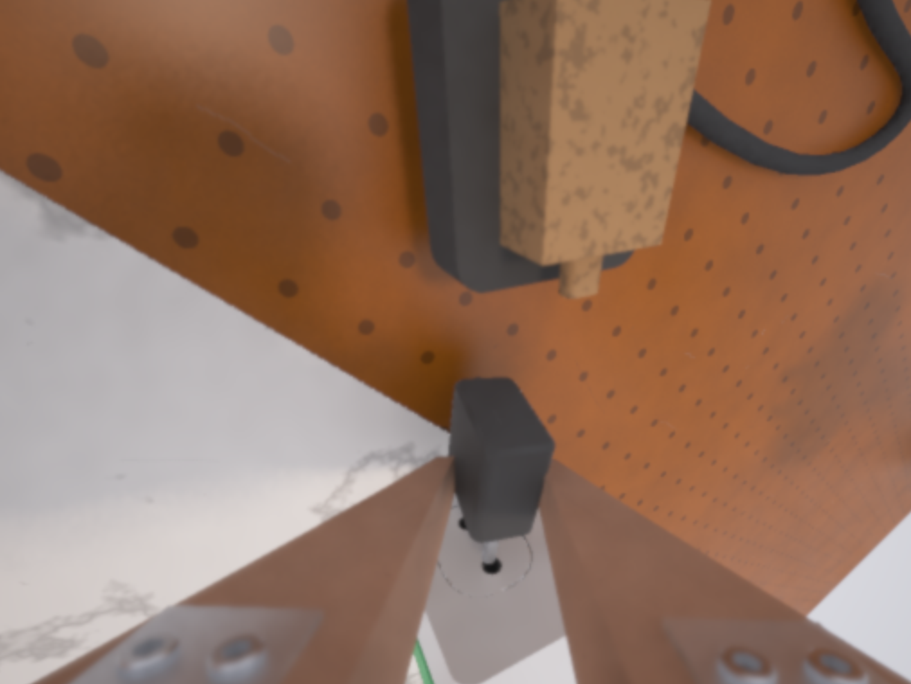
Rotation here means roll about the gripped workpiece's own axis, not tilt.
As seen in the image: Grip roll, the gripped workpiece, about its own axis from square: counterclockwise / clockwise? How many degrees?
counterclockwise, 20°
